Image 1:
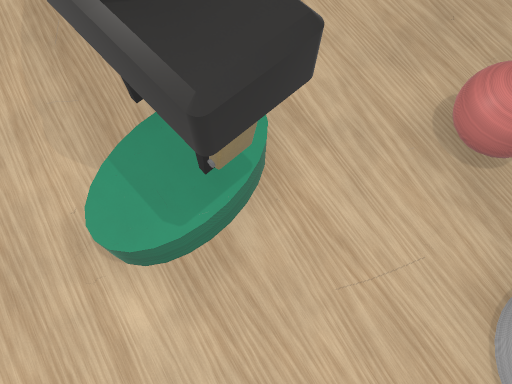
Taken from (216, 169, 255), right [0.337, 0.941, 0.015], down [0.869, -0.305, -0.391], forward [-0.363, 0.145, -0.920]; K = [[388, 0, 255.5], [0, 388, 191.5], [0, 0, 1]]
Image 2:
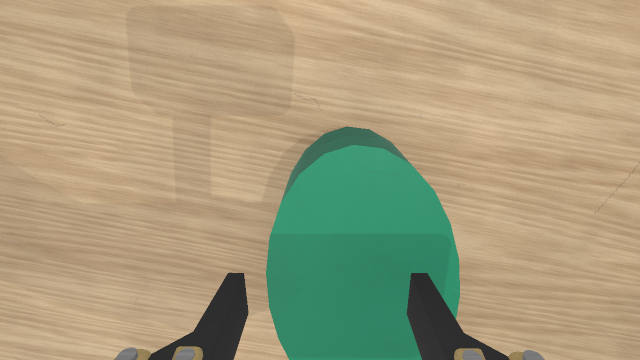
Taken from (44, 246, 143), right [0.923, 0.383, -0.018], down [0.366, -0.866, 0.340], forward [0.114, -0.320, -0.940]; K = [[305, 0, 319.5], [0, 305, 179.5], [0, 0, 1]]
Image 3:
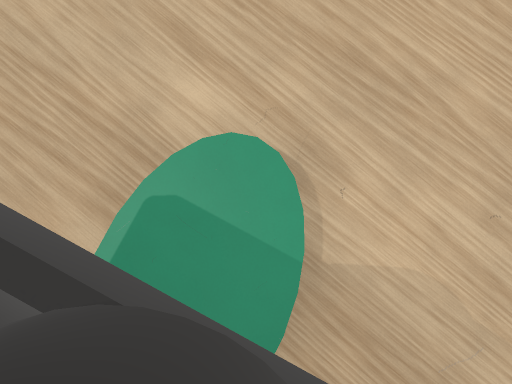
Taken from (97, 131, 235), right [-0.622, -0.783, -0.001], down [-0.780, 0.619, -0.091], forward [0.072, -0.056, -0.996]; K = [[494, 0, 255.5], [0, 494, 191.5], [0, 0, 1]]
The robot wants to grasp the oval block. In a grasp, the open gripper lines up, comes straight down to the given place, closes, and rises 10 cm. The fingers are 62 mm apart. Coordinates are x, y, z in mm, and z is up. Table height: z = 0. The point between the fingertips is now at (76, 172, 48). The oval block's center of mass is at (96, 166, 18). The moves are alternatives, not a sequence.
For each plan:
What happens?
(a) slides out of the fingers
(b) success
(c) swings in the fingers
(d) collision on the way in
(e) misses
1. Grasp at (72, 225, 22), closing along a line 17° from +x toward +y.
a
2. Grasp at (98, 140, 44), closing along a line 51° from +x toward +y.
e
